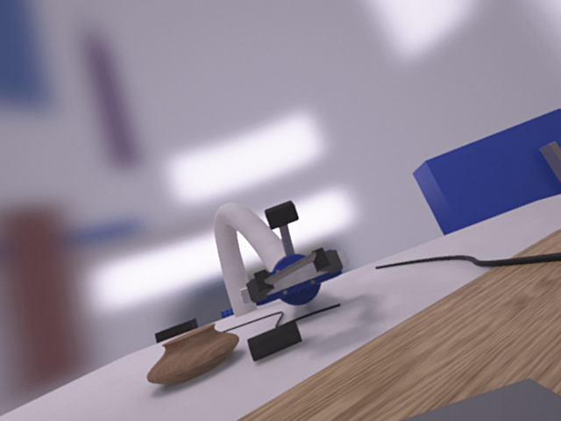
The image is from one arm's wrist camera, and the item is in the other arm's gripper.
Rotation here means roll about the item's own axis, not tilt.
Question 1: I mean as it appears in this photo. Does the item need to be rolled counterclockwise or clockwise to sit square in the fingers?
clockwise
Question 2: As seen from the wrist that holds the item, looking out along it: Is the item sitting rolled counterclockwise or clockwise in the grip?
clockwise
